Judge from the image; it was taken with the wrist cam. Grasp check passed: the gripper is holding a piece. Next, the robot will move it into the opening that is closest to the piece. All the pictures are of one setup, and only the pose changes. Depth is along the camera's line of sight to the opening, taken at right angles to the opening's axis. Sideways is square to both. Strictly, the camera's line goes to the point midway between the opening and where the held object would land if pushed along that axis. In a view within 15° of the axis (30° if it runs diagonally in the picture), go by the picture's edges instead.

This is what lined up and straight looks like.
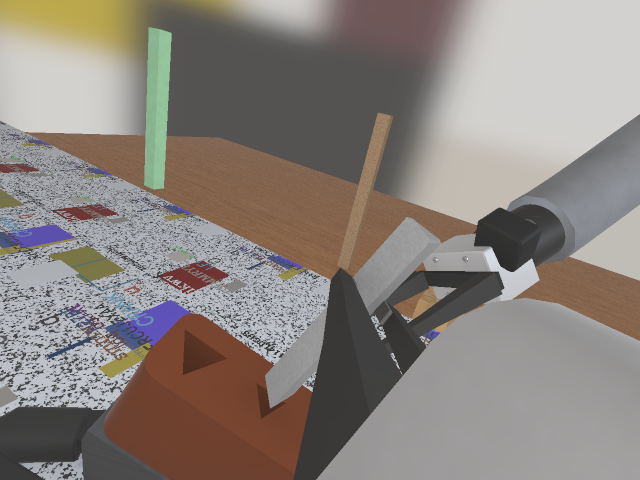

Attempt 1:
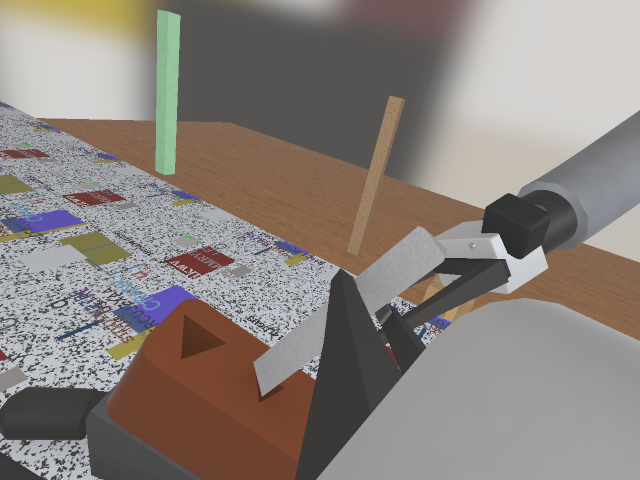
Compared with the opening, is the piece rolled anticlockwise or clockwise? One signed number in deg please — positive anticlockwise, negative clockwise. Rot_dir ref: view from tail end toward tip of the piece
12.9
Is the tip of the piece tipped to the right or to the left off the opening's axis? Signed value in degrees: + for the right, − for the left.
-7.0
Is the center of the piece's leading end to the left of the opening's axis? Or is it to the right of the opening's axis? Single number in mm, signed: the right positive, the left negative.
-3

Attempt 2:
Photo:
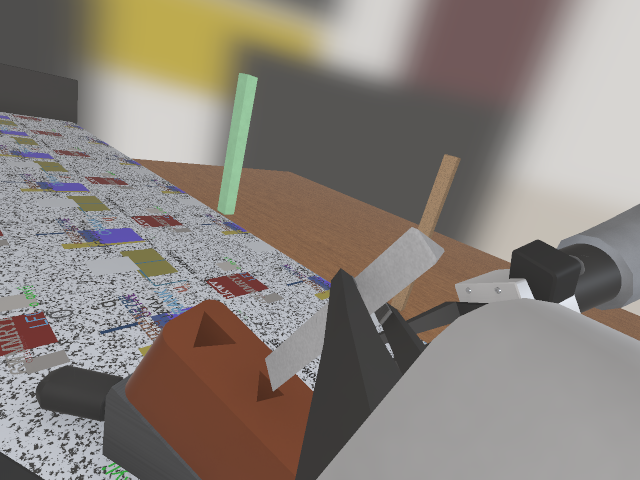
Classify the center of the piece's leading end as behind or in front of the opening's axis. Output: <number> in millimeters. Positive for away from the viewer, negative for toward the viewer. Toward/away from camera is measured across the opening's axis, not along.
1
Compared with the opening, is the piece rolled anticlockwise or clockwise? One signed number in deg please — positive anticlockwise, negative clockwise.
24.1
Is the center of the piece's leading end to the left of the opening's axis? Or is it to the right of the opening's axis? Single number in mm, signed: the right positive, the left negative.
-2

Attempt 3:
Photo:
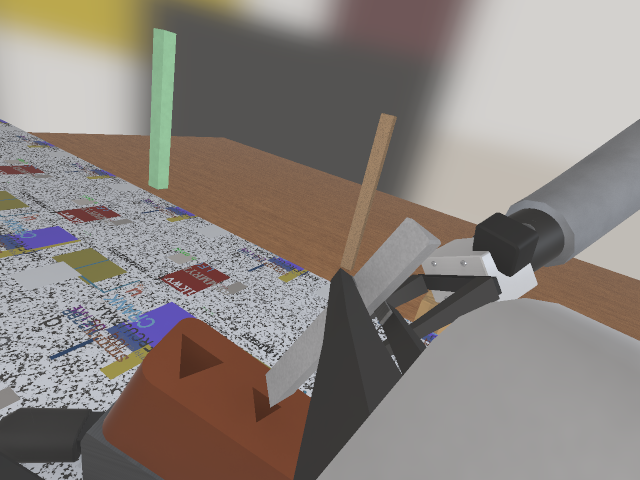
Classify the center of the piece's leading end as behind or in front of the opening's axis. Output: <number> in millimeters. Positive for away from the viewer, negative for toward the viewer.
0
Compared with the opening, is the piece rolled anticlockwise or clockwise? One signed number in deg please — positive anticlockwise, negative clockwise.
0.0
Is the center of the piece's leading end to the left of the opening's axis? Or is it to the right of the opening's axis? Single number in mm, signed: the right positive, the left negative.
0

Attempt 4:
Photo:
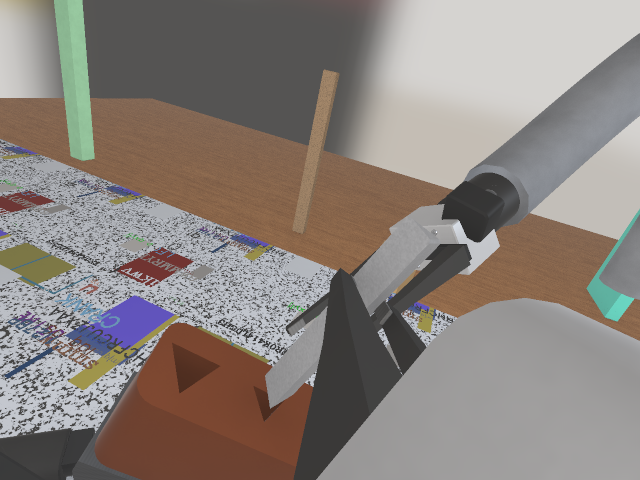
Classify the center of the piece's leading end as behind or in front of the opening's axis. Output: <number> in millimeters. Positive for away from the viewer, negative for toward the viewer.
0
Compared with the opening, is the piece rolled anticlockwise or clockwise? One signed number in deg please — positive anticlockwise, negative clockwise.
-10.8
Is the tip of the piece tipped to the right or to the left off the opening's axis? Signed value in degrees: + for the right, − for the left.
0.0

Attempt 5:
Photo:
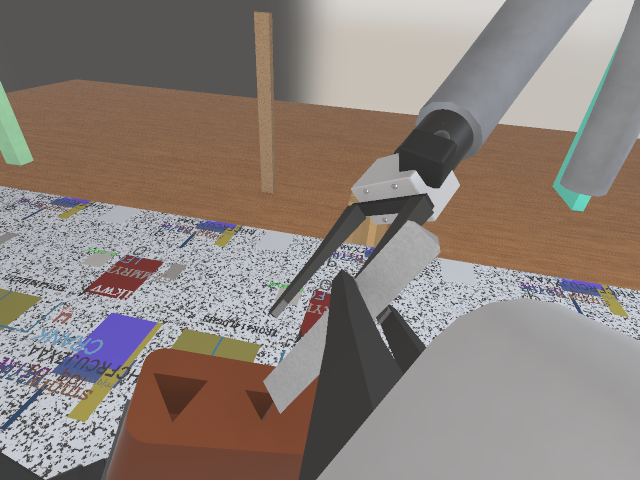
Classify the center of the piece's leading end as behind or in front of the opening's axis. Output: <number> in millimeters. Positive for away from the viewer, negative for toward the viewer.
-2
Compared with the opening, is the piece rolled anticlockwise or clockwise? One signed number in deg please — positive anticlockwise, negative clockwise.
0.4
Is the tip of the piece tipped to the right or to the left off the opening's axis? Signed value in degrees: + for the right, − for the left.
-7.8
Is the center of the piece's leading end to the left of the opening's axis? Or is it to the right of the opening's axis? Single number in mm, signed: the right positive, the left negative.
5

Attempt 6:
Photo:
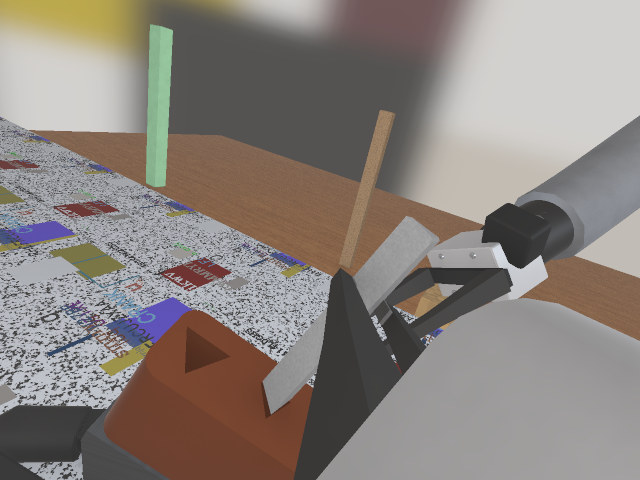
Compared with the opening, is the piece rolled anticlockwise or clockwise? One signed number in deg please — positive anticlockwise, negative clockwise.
4.4
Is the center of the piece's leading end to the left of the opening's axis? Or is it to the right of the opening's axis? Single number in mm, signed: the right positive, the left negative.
0

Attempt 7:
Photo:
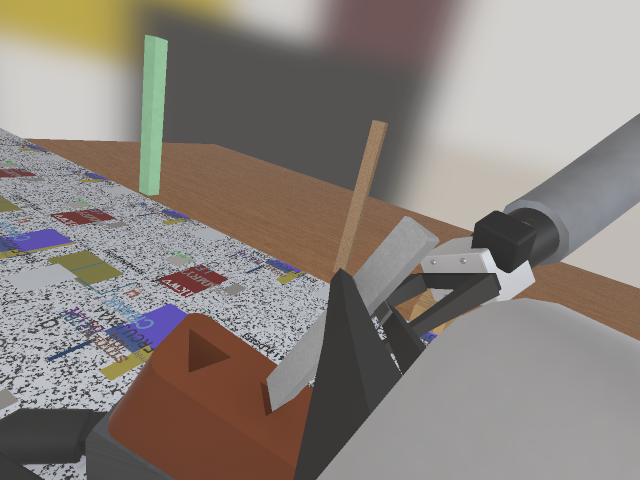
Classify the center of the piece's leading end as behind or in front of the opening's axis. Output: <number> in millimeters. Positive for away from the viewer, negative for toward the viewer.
-3
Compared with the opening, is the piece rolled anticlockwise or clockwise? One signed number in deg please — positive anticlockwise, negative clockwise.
0.0
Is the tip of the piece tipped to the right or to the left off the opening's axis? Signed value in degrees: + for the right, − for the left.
0.9
